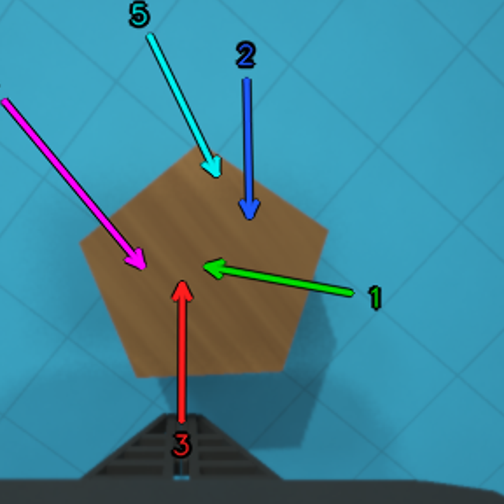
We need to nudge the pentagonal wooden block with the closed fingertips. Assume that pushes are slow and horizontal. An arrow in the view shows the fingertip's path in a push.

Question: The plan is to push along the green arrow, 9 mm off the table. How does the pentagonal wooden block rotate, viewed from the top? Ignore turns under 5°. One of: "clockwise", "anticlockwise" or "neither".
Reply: neither
